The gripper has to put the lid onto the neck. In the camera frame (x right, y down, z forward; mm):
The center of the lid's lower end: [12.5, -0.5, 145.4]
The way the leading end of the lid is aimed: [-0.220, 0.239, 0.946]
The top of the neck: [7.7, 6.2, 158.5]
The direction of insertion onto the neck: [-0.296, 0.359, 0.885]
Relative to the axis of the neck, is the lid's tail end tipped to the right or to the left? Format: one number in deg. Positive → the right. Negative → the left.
-4

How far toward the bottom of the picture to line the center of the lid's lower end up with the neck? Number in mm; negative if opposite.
1.2

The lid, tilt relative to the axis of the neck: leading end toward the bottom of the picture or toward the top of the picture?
up

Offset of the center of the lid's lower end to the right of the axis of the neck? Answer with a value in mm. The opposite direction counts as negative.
0.2
